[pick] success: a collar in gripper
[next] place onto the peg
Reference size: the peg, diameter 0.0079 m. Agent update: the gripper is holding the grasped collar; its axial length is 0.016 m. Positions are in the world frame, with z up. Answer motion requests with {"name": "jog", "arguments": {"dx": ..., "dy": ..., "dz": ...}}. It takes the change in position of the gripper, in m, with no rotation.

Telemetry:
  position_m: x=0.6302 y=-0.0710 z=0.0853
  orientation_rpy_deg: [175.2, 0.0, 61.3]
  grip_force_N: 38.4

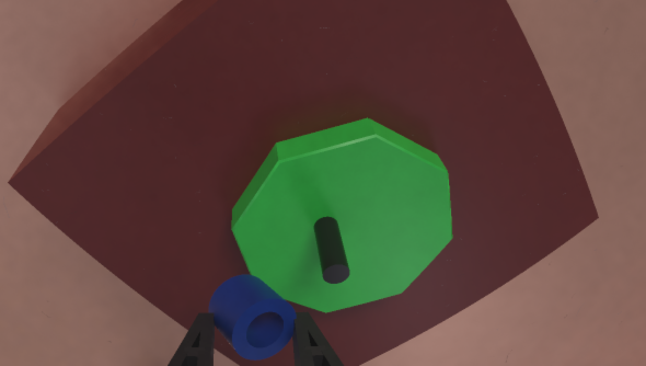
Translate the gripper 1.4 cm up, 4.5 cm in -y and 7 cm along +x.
{"name": "jog", "arguments": {"dx": 0.0700, "dy": -0.0450, "dz": 0.0140}}
